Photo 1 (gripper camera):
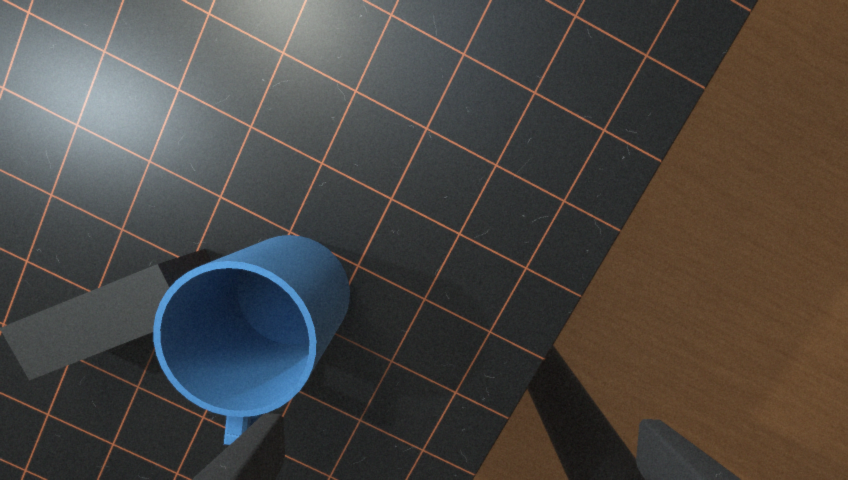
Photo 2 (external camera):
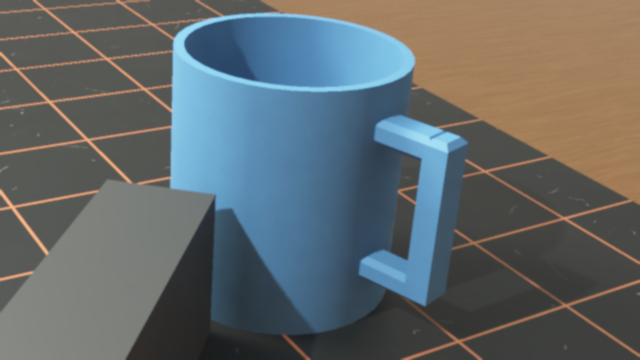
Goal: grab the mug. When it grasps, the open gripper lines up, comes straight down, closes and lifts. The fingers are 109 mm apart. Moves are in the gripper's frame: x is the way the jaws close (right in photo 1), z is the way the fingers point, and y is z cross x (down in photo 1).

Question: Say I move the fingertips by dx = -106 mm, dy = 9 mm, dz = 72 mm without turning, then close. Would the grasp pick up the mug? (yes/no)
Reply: no

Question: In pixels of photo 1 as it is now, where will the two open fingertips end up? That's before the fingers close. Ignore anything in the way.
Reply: (119, 359) and (342, 362)

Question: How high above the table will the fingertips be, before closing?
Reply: 100 mm

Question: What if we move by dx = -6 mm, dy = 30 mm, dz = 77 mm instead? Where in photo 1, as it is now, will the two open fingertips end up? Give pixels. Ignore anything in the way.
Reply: (327, 396) and (544, 399)

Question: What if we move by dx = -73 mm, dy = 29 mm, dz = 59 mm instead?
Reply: (174, 411) and (409, 415)

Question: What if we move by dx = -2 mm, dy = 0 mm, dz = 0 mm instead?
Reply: (277, 436) and (630, 441)

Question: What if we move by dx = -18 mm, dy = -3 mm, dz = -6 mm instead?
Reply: (218, 439) and (587, 444)

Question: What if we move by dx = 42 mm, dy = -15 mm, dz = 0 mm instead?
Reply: (421, 393) and (783, 398)
